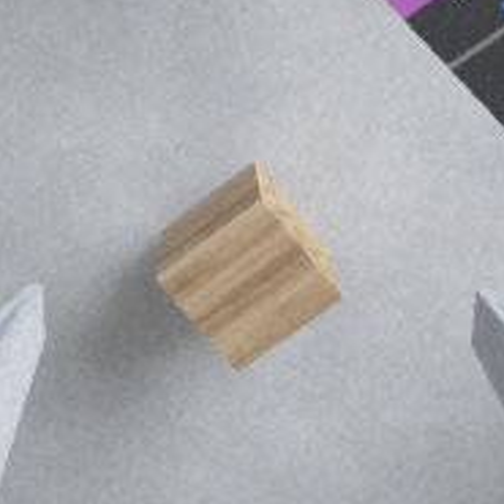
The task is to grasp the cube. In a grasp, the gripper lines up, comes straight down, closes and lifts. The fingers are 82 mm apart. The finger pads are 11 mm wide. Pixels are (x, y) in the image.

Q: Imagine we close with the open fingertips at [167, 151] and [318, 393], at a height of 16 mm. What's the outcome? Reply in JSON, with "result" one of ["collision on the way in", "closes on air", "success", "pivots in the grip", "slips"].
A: {"result": "success"}
